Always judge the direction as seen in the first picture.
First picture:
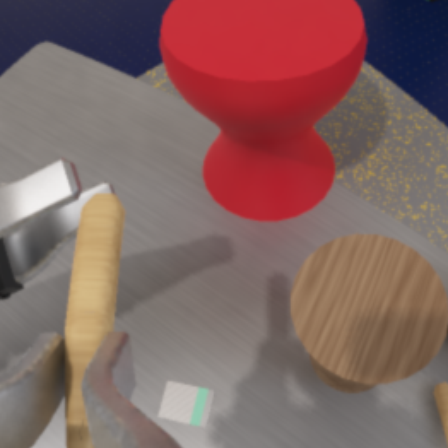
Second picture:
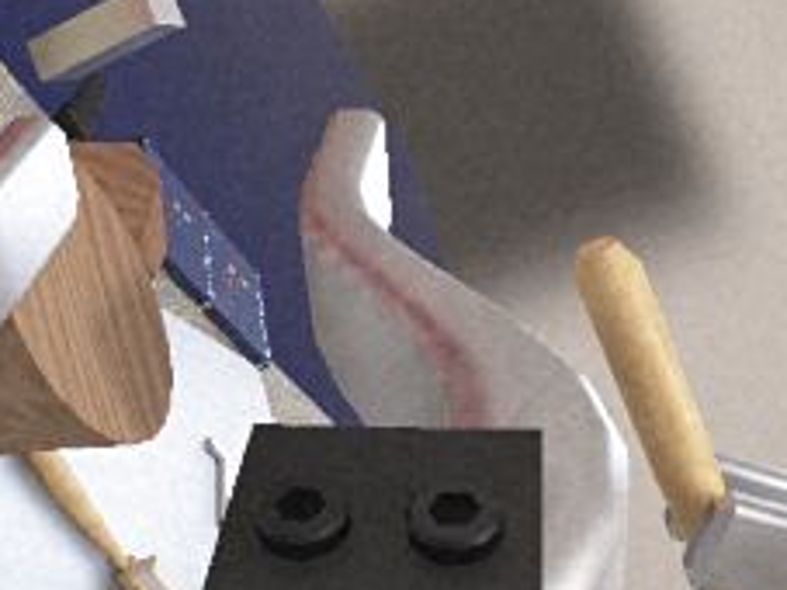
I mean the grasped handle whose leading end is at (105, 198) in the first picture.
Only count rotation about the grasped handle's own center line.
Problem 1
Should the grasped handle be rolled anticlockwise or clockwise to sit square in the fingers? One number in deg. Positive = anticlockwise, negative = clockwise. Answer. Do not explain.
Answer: 8
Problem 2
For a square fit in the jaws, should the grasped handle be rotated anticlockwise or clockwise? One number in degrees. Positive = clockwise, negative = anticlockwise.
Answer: -8
